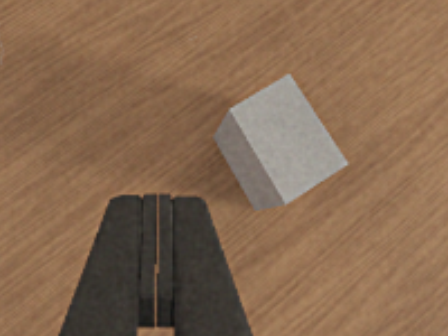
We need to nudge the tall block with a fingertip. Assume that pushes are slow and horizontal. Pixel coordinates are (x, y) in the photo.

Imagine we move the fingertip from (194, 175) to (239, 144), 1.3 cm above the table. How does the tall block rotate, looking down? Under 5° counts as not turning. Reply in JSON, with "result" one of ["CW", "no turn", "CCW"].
{"result": "CW"}
